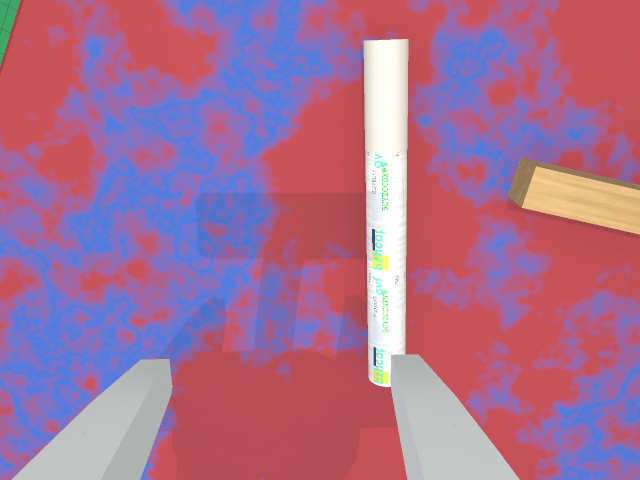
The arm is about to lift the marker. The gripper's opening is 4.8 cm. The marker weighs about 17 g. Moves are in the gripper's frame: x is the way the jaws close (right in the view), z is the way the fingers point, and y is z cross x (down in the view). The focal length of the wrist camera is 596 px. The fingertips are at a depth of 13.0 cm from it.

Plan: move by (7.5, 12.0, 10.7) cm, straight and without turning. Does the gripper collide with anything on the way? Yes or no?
No

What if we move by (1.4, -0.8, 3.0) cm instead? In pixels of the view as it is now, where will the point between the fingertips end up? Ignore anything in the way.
(338, 283)

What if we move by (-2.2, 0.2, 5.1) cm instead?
(218, 288)

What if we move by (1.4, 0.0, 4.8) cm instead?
(339, 283)

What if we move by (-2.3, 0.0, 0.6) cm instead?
(181, 358)
